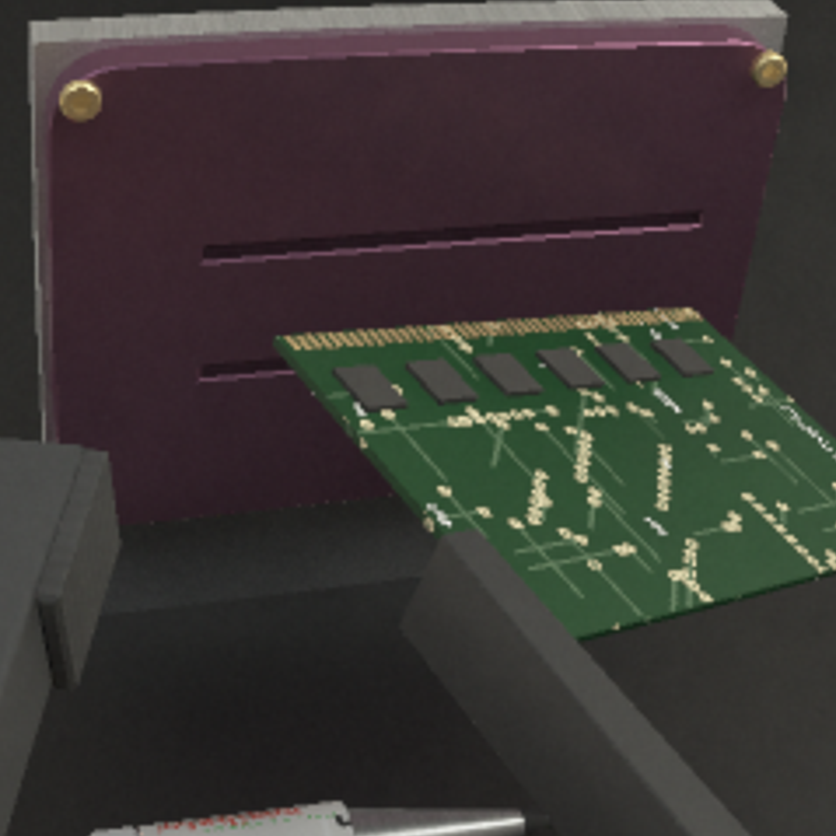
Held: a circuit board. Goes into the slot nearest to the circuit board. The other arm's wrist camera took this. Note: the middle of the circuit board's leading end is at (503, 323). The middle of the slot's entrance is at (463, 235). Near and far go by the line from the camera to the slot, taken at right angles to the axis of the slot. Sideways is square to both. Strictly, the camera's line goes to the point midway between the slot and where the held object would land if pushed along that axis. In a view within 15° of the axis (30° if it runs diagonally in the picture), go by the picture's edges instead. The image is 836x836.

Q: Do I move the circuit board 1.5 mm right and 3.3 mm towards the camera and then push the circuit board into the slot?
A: Not yet. That move goes the wrong way. Swing the circuit board's rear end 12.3 degrees left and 14.8 degrees towards the camera, pivoting on its leading end. Roll it 15.5 degrees counterclockwise, as seen from its rear end. Shift the circuit board 1.5 mm right and 3.3 mm away from the camera. Then slide it straight in.
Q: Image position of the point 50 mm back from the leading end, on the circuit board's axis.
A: (693, 515)
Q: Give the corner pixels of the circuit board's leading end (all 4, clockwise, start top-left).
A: (287, 334), (681, 307), (678, 314), (284, 342)
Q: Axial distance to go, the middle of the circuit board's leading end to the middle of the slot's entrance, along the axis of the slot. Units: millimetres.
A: 31.6 mm
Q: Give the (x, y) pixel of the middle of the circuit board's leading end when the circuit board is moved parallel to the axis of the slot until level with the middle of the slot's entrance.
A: (449, 227)
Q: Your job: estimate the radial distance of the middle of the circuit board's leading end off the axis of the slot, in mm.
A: 3.6 mm
